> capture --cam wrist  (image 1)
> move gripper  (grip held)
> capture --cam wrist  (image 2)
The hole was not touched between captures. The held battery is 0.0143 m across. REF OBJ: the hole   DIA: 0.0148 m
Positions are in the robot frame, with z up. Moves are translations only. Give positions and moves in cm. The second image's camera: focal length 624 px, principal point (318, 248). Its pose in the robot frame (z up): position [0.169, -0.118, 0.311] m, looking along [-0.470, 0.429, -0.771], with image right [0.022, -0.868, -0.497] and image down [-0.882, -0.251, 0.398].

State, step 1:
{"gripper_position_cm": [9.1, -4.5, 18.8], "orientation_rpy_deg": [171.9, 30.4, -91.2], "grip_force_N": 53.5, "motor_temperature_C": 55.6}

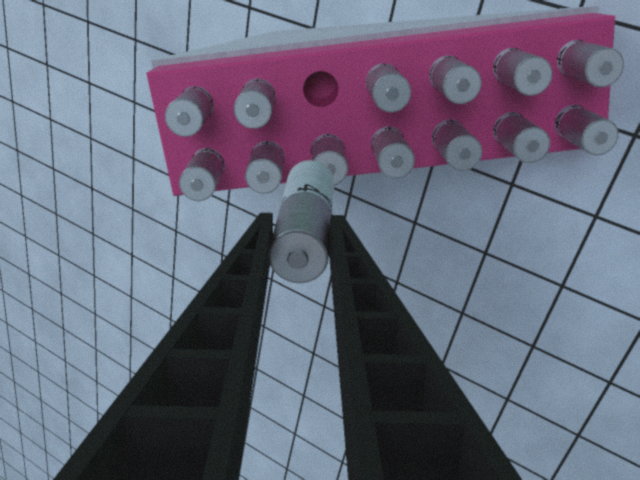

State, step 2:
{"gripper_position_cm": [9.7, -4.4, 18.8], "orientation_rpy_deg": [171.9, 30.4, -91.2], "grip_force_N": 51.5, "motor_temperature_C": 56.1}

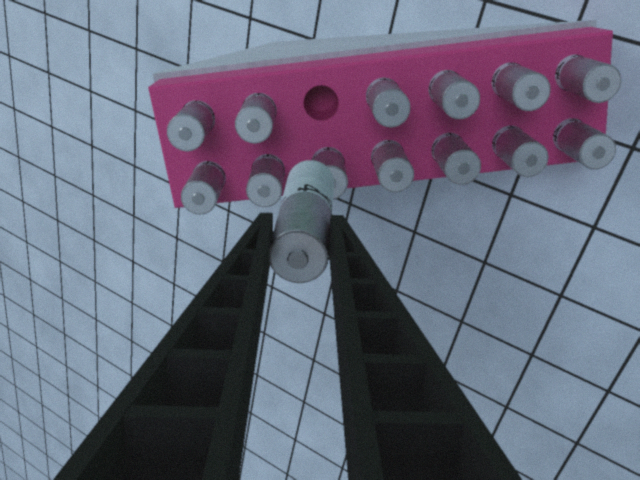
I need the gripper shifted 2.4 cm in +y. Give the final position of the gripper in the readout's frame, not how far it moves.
[9.7, -2.0, 18.8]
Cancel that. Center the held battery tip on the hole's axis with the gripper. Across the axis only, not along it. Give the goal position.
[10.6, -4.7, 18.5]
